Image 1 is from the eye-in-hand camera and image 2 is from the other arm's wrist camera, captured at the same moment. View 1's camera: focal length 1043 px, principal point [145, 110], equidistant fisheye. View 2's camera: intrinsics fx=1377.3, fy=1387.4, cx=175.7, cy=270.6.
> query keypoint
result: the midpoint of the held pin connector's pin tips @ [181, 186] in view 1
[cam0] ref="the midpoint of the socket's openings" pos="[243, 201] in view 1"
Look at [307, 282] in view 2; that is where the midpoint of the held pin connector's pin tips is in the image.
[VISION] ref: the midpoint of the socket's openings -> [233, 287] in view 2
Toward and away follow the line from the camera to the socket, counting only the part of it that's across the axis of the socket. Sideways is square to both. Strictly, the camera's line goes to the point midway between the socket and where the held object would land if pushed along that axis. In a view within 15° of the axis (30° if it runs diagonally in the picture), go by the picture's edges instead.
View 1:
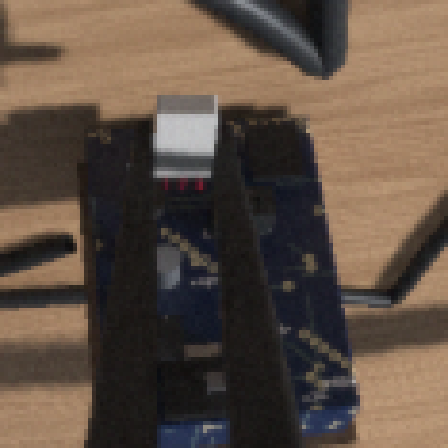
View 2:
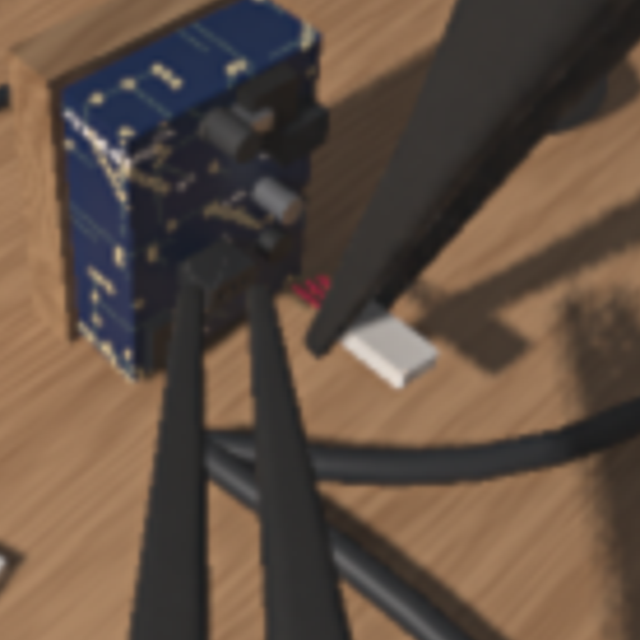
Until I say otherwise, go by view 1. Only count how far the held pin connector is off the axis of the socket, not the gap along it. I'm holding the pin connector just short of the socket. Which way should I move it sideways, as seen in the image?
Right.
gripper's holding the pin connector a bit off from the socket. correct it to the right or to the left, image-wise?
to the right
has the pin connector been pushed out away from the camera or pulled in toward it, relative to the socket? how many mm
pulled in toward the camera, 2 mm
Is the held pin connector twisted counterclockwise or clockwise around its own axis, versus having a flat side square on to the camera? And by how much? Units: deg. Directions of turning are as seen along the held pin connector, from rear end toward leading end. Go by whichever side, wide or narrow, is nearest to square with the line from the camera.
Hard to tell from this view: somewhere between 0° and 28° counterclockwise. I'd look again from closer, or from another side.
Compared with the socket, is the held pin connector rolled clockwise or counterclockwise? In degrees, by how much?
Unclear from this view: somewhere between 19° clockwise and 10° counterclockwise. I'd look again from closer, or from another side.
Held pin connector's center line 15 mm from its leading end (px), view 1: [184, 142]
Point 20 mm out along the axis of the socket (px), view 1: [254, 142]
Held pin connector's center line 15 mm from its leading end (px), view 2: [370, 332]
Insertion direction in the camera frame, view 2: [-0.64, -0.55, 0.54]
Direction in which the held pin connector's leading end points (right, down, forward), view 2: [-0.64, -0.54, 0.55]
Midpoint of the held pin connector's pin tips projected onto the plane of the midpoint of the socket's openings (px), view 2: [279, 259]
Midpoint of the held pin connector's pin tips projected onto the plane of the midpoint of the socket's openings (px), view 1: [180, 206]
